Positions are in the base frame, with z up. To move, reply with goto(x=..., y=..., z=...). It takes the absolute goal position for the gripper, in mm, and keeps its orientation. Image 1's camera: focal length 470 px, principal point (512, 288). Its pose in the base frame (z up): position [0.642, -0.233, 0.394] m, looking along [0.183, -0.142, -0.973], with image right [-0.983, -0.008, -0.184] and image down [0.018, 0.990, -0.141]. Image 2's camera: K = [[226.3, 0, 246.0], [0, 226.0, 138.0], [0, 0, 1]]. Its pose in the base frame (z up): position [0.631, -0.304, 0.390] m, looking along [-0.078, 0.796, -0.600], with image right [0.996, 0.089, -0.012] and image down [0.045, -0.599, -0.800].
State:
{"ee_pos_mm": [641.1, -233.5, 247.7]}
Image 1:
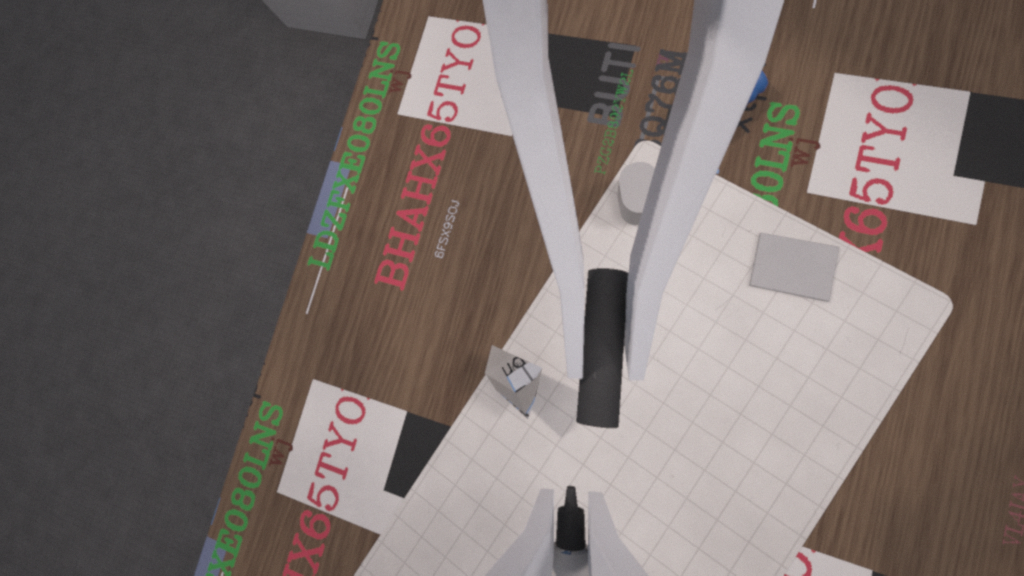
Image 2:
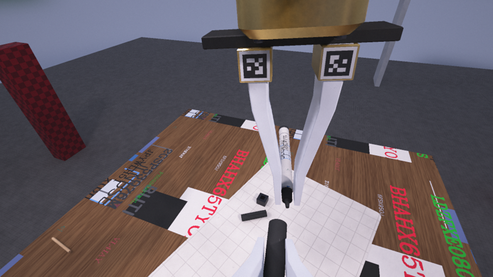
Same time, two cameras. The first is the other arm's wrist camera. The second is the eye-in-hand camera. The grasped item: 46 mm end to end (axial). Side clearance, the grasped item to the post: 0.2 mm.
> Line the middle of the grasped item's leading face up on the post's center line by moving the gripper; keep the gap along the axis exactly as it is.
goto(x=648.9, y=-233.9, z=240.6)
